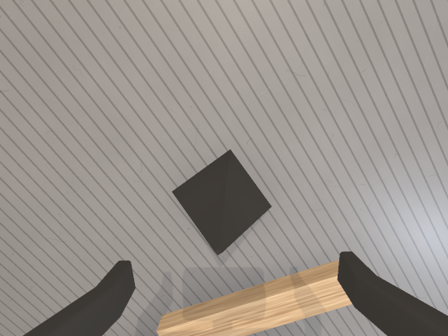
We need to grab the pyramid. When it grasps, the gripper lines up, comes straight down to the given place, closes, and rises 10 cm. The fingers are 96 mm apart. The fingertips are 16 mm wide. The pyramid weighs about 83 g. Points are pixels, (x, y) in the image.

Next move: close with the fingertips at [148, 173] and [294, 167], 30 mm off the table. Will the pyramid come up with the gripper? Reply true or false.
false
